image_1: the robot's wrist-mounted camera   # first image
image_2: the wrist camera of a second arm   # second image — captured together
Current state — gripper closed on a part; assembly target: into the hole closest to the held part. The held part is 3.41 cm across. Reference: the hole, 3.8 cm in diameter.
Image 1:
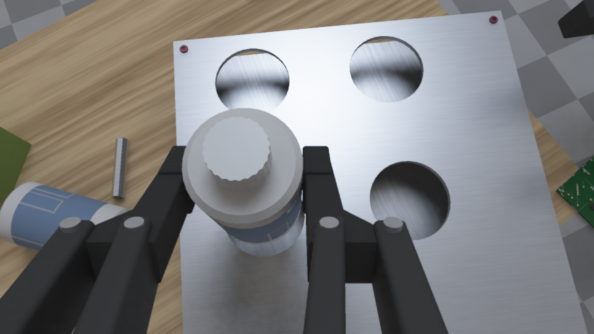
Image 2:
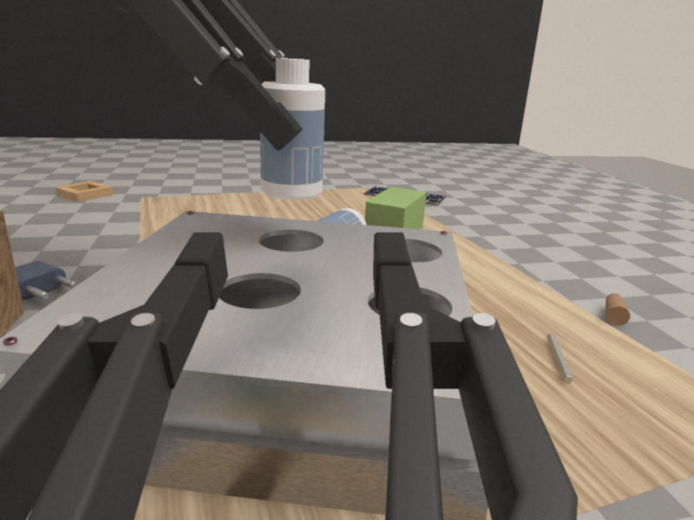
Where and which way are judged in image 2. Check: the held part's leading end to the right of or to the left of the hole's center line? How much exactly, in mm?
0 mm
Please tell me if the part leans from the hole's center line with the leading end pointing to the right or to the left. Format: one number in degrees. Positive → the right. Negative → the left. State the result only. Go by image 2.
0.1
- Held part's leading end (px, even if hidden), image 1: (259, 202)
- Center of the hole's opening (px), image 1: (264, 214)
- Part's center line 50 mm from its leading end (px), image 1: (245, 169)
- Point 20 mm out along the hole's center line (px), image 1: (260, 206)
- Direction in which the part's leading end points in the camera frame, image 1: [0.00, 0.27, 0.96]
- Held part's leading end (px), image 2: (291, 192)
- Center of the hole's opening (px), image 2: (291, 240)
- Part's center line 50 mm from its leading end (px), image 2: (292, 100)
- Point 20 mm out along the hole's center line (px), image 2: (291, 207)
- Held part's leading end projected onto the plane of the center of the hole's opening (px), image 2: (291, 240)
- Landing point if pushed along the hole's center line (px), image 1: (264, 214)
